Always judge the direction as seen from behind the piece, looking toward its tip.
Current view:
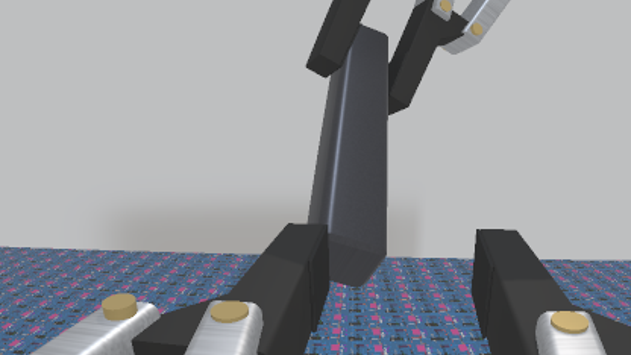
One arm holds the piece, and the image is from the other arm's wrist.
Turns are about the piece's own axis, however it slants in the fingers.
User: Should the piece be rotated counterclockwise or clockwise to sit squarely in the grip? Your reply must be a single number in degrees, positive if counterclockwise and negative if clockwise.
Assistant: +12
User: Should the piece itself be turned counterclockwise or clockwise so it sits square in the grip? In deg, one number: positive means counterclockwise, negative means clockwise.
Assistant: +12
